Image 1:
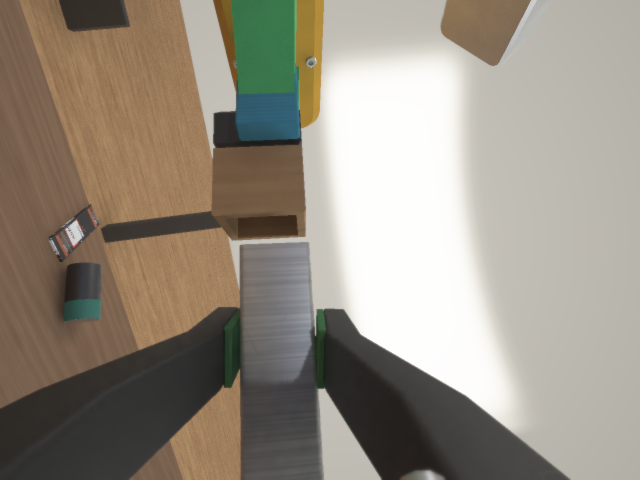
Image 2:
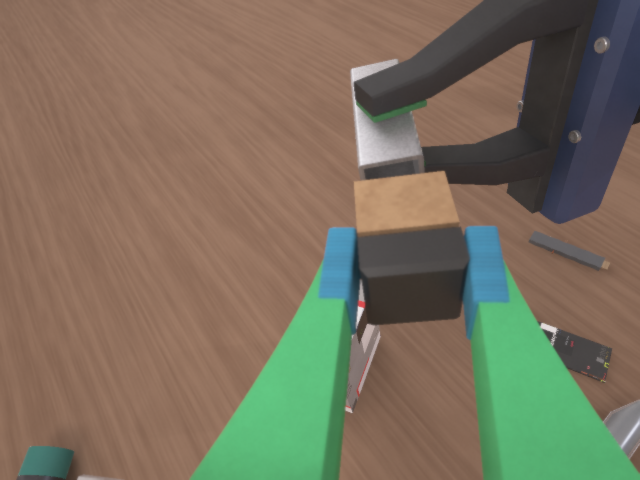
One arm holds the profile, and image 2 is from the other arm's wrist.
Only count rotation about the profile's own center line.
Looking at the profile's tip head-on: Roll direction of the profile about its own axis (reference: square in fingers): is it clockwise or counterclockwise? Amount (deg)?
4° counterclockwise
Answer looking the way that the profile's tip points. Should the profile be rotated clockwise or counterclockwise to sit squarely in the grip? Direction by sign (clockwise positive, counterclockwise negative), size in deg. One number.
-4
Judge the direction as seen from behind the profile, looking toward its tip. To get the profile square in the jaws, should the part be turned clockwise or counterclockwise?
Counterclockwise
